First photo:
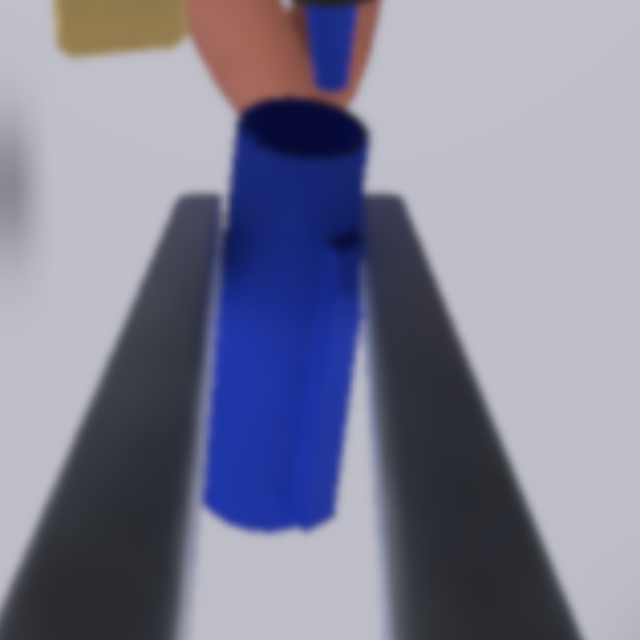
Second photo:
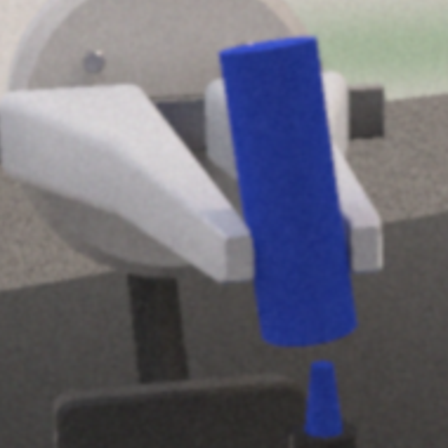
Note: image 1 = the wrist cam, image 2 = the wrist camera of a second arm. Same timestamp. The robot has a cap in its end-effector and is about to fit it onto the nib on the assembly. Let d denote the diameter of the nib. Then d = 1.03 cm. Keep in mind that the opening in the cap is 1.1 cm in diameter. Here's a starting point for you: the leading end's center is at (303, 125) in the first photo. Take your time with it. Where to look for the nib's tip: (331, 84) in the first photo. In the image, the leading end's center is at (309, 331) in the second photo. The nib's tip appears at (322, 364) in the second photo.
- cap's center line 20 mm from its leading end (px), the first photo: (280, 315)
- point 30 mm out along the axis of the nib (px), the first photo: (329, 372)
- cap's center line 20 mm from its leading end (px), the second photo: (288, 187)
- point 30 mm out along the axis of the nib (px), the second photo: (317, 150)
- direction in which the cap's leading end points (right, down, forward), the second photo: [0.16, 0.97, 0.18]
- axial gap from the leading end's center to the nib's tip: 6 mm
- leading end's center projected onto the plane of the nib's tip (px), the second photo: (310, 374)
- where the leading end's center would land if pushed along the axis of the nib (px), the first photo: (303, 66)

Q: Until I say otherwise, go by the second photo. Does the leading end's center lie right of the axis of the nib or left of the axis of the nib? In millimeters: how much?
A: 2 mm left

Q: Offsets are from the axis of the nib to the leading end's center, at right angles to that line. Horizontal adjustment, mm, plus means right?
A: 2 mm

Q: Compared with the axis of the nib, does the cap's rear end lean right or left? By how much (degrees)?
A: 7° left

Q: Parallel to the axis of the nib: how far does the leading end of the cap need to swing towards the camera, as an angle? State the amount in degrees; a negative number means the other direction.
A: 0

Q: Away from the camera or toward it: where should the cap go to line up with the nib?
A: Away from it

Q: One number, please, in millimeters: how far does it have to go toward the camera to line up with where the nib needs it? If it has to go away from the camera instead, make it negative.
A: -4 mm

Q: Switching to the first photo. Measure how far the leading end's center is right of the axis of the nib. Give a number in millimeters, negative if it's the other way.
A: -3

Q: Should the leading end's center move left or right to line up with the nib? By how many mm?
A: 3 mm right
